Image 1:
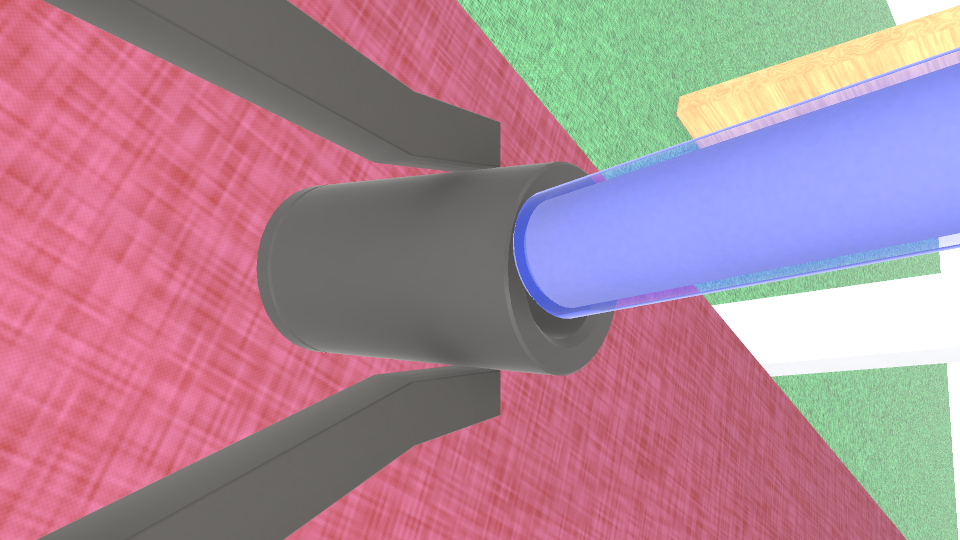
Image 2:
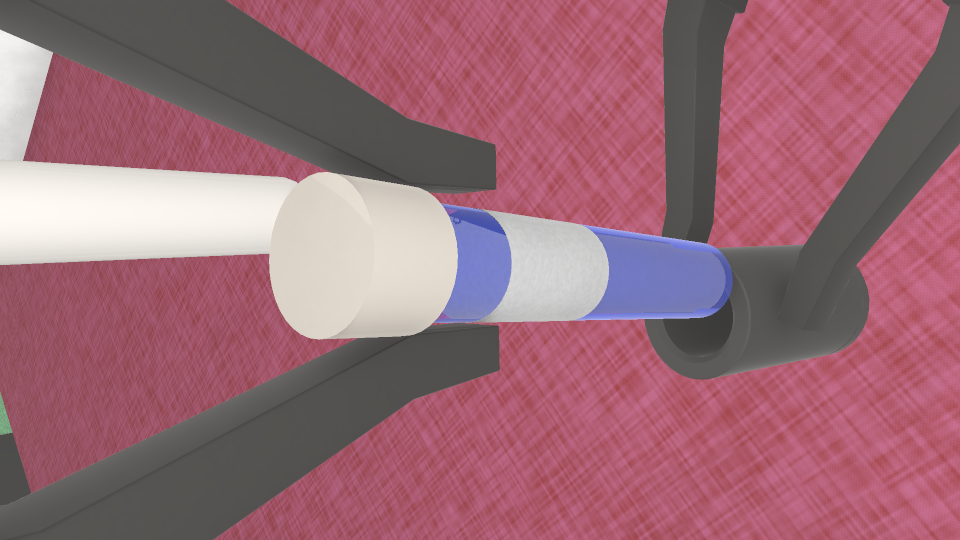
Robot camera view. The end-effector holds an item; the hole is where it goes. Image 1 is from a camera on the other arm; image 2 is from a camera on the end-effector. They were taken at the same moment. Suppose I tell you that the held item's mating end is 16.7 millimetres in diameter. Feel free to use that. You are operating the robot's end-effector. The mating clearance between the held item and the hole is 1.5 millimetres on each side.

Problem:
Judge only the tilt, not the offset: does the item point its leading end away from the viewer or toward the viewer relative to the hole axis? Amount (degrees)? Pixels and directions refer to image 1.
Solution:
Away, 8 deg

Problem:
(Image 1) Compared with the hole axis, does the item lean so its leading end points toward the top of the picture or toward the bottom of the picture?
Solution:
Down

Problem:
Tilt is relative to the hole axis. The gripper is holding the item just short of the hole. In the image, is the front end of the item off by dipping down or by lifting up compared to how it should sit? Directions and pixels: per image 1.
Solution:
down

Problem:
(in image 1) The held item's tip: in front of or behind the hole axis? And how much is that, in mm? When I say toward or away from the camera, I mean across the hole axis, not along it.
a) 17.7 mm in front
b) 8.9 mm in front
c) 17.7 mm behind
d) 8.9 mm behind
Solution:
b

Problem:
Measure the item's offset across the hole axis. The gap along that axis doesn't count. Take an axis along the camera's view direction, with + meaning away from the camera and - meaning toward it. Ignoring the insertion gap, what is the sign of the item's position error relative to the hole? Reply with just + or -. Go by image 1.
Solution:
-
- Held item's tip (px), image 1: (554, 255)
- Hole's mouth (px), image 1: (569, 268)
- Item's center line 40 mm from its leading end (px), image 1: (876, 171)
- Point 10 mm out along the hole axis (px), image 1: (634, 268)
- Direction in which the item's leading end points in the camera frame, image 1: [-0.68, 0.18, 0.71]
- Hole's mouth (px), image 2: (692, 314)
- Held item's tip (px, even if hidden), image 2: (698, 280)
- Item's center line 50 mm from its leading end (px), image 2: (571, 272)
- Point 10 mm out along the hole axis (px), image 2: (664, 317)
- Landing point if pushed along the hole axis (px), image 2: (707, 279)
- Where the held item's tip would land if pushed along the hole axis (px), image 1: (533, 255)
